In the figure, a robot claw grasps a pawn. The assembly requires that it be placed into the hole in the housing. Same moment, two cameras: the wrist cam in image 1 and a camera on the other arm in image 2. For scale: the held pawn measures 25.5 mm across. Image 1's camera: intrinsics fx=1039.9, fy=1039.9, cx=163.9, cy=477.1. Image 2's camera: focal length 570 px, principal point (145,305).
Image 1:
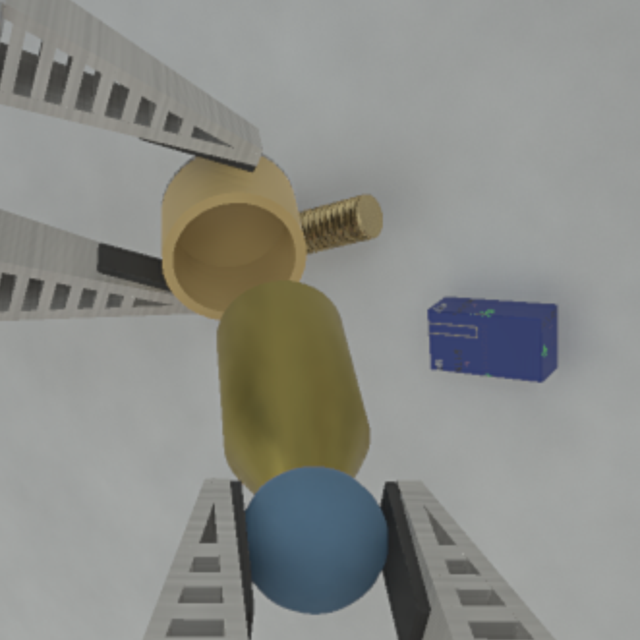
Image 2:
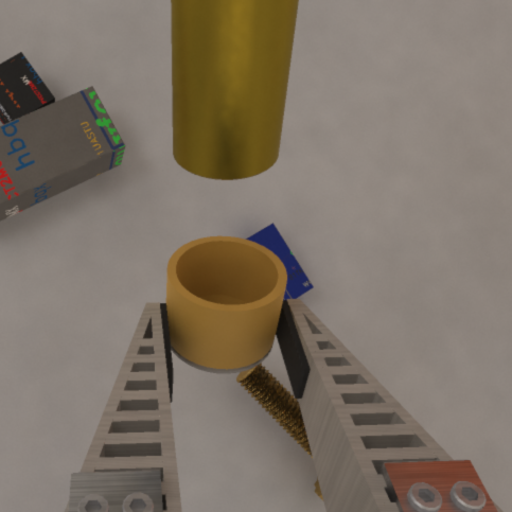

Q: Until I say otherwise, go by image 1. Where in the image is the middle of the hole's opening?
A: (234,259)
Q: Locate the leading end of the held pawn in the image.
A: (279,336)
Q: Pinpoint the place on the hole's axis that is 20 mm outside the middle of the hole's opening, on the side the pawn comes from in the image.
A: (240,307)
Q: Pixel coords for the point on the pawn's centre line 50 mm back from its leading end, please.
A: (304,492)
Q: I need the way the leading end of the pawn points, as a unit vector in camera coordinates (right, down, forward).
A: [0.00, -0.62, 0.79]
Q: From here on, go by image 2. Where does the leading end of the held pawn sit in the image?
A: (225,153)
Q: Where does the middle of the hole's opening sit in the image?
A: (226,270)
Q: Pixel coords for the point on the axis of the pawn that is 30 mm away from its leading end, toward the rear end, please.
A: (232,22)
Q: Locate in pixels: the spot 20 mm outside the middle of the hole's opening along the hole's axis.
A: (234,207)
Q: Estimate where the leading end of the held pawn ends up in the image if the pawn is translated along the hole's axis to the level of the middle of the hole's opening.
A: (214,255)
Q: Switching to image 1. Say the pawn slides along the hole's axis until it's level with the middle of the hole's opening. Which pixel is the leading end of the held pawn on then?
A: (266,258)
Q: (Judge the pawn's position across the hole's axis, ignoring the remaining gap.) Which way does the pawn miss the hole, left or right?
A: right
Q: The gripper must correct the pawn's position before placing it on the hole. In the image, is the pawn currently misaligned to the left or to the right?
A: To the right
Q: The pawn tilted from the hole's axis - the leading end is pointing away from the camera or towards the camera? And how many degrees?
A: Away, 3°
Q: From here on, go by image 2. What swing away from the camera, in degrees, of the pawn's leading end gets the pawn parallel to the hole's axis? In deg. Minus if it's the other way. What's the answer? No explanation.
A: -2
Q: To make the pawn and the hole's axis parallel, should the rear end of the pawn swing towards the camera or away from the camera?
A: Away
